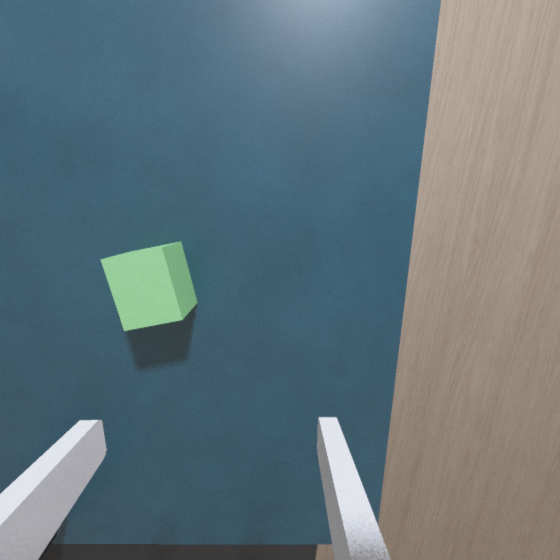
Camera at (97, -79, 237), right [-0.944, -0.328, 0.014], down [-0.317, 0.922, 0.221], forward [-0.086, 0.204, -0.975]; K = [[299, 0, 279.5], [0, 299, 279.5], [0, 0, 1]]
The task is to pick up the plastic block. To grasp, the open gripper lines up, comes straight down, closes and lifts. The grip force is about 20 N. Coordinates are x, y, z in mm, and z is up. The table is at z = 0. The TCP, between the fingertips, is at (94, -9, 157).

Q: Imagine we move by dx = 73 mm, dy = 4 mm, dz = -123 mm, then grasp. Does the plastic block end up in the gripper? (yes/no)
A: yes

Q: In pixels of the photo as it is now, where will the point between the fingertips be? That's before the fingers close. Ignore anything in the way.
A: (145, 281)

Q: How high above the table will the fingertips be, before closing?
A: 34 mm
